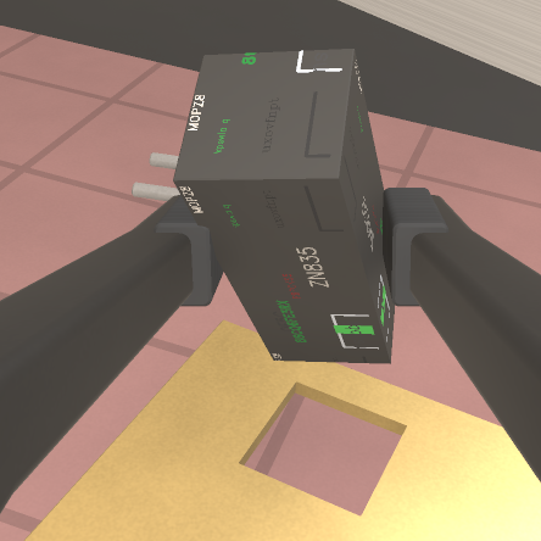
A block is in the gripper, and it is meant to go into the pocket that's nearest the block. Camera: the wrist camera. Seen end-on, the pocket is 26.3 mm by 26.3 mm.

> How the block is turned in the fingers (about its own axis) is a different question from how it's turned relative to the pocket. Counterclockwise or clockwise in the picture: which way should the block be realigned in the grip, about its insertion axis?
counterclockwise
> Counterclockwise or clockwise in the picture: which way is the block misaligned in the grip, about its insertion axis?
clockwise
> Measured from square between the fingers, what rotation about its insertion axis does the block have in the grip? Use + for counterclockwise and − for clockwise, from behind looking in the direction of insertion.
-6°
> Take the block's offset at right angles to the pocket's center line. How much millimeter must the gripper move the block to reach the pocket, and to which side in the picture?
1.7 mm to the right
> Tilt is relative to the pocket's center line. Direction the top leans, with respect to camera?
Toward the camera.
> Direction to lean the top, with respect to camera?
Away from the camera.
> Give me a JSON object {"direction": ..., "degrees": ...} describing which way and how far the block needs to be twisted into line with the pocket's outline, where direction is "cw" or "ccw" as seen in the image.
{"direction": "cw", "degrees": 17}
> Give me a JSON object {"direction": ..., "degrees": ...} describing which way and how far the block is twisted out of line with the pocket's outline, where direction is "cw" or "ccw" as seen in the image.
{"direction": "ccw", "degrees": 17}
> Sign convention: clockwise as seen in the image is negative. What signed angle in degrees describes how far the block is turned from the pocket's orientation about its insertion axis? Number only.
17
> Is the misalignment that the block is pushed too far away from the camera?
Yes
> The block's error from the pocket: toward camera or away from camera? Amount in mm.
Away from camera, 13.2 mm.
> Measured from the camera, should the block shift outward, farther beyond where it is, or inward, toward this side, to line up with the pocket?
Inward
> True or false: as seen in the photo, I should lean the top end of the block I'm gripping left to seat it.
False
